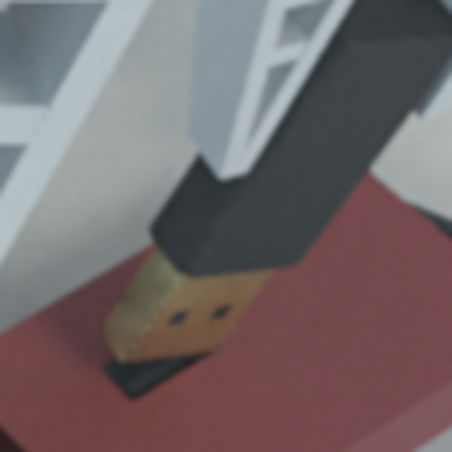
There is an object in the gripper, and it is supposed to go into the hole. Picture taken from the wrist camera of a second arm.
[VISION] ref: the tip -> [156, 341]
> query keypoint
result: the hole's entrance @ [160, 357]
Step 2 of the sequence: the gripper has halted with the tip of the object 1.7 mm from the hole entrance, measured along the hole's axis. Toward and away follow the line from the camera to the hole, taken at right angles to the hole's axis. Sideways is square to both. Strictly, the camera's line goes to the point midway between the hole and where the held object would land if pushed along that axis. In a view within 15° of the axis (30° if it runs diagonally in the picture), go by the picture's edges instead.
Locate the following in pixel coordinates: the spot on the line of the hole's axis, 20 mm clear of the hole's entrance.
[235, 217]

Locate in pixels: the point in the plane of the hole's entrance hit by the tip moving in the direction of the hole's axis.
[151, 352]

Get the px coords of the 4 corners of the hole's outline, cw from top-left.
[96, 368], [188, 312], [224, 346], [132, 402]

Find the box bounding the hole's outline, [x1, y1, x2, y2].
[96, 312, 224, 402]

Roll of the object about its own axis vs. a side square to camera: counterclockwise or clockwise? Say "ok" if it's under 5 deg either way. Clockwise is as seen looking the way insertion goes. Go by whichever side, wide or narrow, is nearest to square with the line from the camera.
clockwise

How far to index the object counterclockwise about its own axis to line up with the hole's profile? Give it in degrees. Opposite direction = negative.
+14.0

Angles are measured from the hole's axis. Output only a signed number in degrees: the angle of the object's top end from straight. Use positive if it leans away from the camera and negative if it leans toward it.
13.1

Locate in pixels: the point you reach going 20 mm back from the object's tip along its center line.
[269, 181]

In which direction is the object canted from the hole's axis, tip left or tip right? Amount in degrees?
6.4 deg left

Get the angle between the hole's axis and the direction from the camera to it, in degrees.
42.7
